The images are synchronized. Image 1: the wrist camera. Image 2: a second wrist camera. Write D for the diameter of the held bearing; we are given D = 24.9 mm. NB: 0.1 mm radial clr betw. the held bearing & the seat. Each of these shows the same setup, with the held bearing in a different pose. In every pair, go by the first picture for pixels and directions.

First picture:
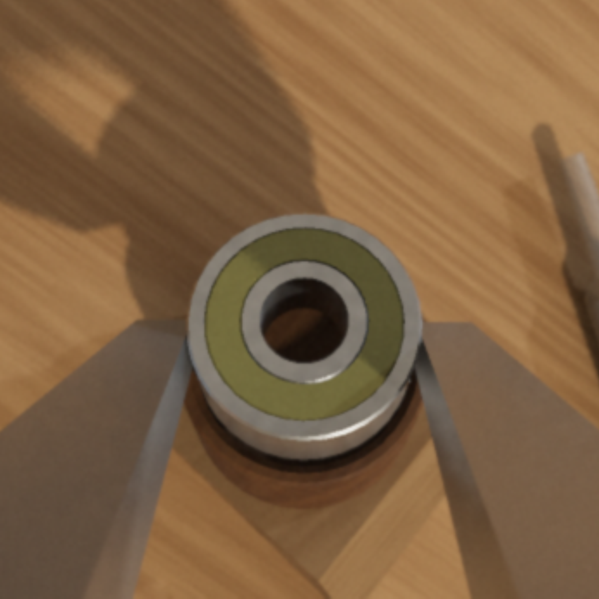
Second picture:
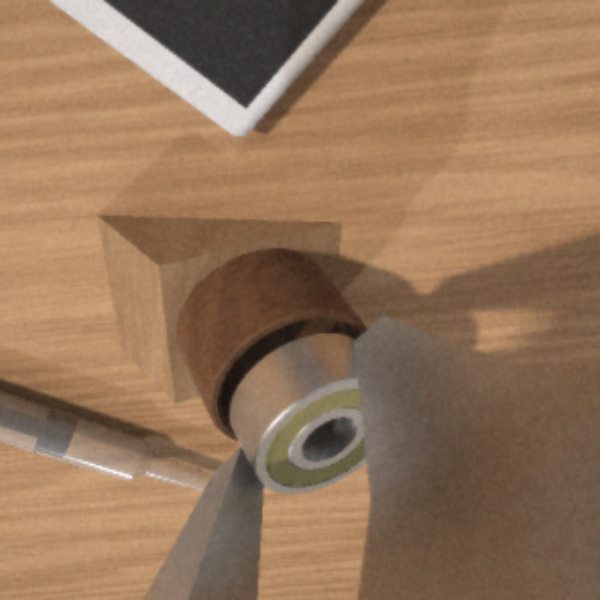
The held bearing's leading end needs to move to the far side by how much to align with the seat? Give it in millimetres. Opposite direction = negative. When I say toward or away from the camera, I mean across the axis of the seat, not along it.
0
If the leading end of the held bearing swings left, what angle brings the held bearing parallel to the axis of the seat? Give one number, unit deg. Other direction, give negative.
0.0
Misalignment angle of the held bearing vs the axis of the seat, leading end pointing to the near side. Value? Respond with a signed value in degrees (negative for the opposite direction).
0.0
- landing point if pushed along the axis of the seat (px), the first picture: (303, 354)

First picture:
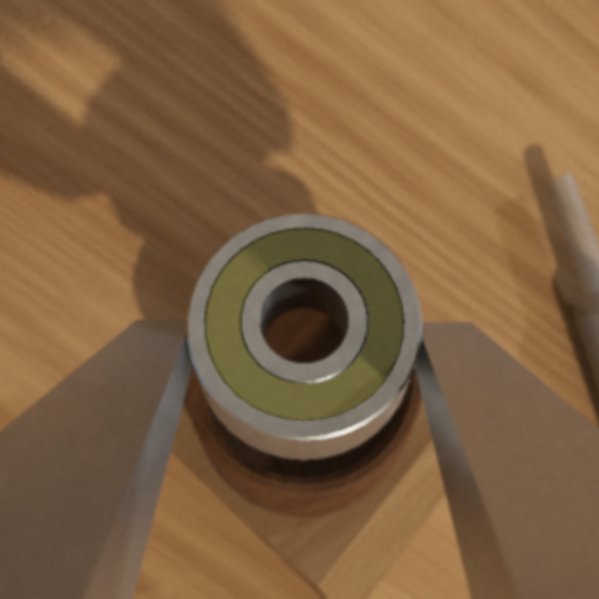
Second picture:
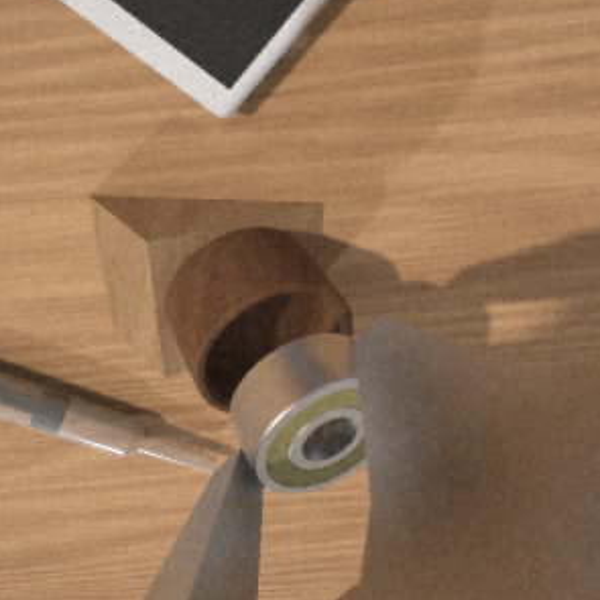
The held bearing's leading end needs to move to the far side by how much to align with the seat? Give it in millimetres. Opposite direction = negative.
0
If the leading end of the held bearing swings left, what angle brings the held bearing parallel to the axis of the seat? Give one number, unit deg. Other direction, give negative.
0.0
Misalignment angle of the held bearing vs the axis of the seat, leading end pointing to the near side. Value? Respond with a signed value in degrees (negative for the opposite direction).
0.0
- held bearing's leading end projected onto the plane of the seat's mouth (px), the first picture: (303, 370)

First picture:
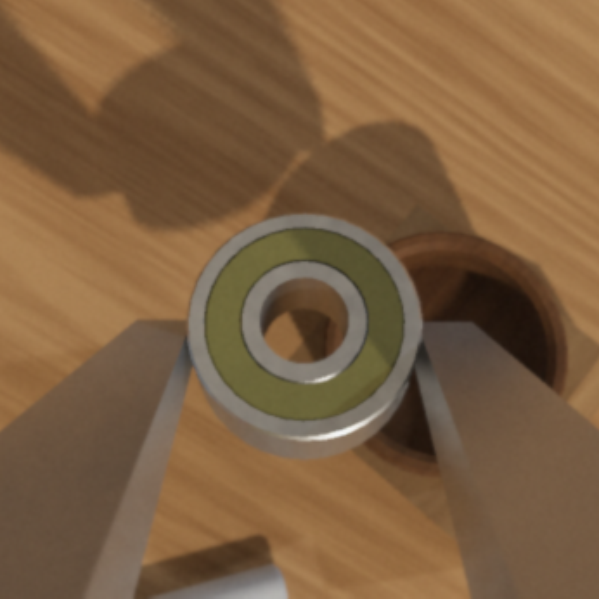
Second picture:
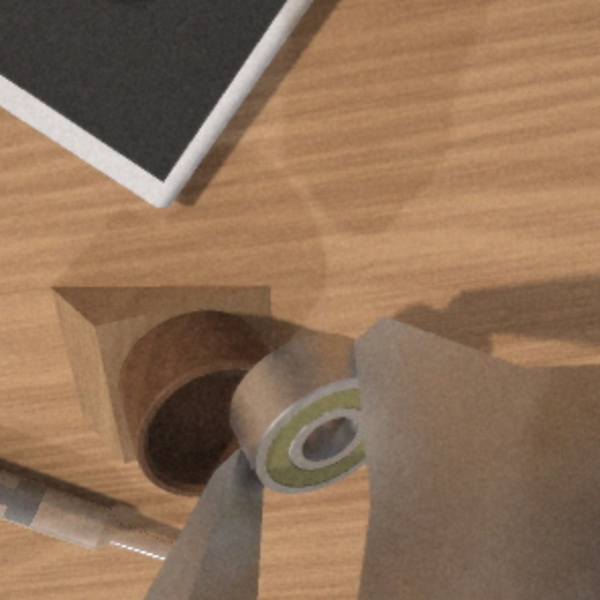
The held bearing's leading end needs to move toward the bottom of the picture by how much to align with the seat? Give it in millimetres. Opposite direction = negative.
-1
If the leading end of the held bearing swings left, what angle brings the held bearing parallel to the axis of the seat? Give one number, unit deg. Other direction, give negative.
-4.5
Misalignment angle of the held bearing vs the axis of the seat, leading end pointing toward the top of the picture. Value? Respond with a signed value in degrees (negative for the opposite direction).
-9.1
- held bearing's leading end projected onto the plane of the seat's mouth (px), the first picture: (309, 357)

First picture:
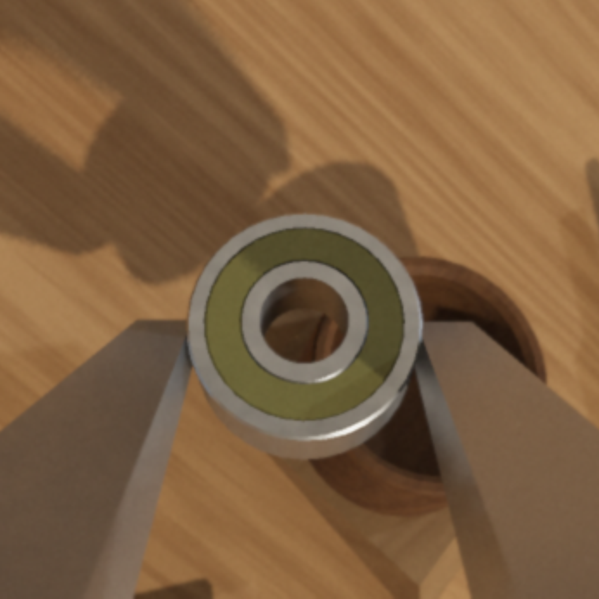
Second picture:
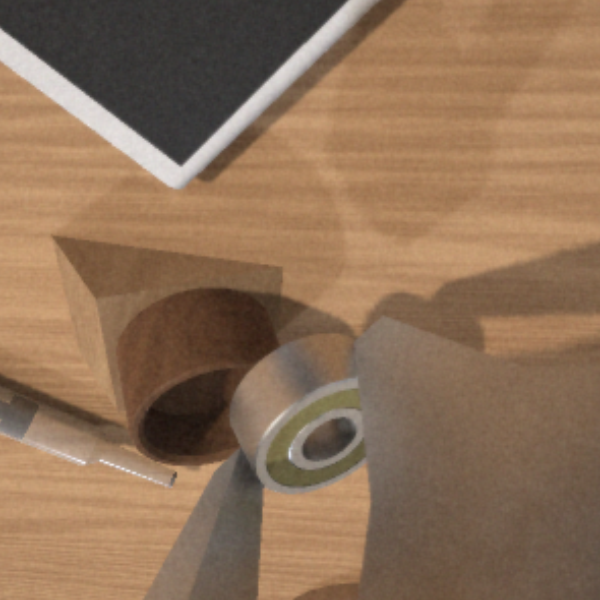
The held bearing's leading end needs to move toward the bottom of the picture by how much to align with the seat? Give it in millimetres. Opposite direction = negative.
0
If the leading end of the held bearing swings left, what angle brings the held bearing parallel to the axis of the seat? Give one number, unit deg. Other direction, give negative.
8.9
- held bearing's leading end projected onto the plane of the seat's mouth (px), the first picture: (296, 362)

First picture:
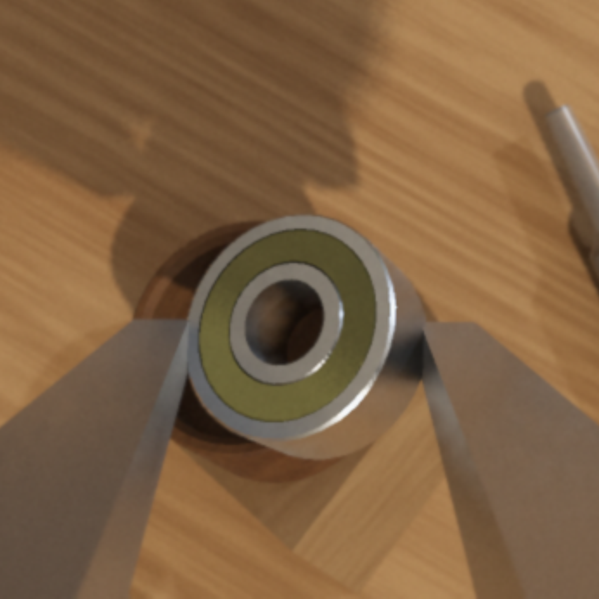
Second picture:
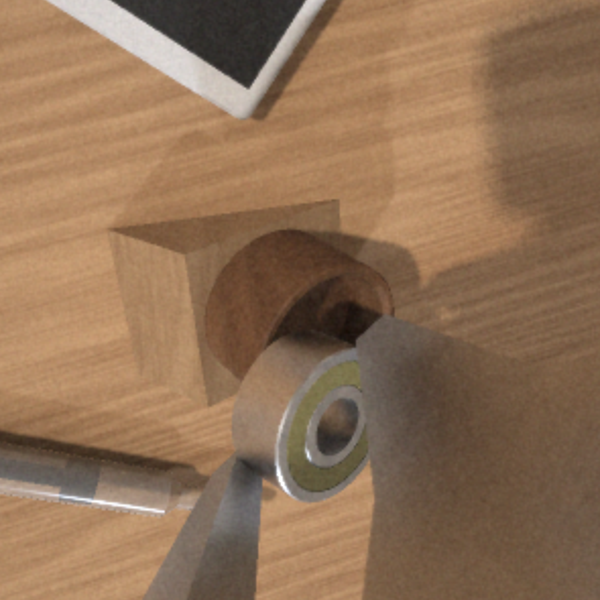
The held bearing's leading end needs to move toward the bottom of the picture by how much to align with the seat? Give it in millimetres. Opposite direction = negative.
-4
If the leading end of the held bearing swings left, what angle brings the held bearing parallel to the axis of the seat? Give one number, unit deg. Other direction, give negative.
10.4
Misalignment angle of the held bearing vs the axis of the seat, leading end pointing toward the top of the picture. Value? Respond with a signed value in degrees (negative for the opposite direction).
0.0
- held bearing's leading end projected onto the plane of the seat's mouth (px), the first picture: (330, 355)

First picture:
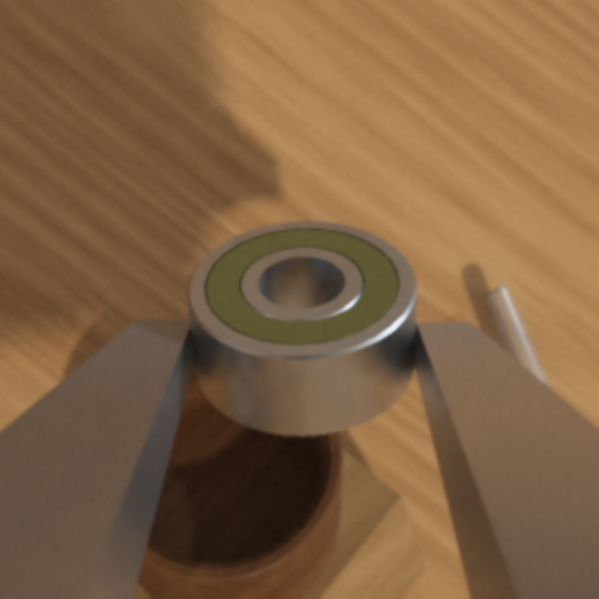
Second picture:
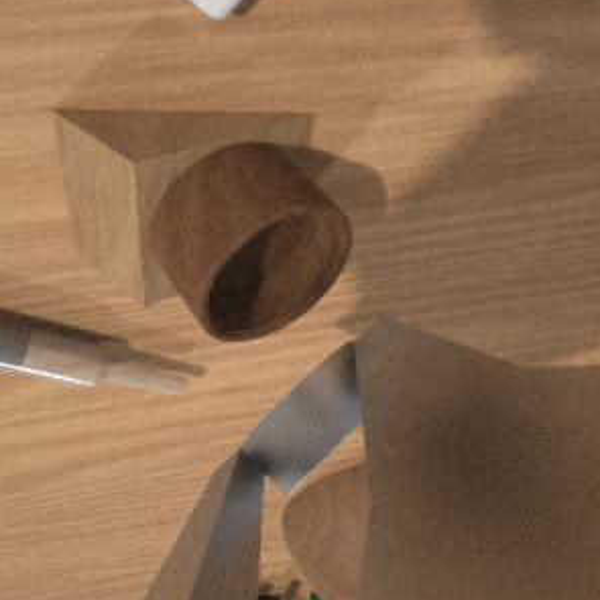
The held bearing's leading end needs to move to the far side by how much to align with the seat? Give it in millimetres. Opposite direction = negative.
-4
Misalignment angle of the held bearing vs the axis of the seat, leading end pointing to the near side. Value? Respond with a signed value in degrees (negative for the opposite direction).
20.4
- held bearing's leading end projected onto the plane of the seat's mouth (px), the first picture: (306, 414)
